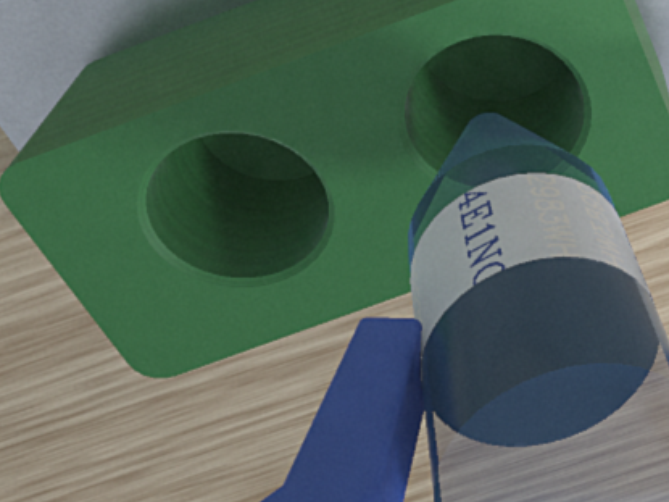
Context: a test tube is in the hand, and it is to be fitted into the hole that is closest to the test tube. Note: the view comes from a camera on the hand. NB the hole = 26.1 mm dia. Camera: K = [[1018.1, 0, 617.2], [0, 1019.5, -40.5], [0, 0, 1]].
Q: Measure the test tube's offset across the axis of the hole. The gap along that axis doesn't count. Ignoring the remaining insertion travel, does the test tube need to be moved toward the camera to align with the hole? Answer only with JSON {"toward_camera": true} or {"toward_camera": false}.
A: {"toward_camera": true}
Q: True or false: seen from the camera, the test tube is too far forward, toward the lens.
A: False
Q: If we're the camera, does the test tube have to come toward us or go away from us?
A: toward us
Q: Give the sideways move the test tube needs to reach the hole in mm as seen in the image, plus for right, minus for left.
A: +1 mm
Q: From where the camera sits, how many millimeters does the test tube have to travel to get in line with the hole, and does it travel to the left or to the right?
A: 1 mm, to the right
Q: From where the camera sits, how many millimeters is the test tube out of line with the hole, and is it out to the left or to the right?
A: 1 mm, to the left
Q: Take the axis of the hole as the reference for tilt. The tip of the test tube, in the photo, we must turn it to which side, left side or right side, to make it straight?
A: right
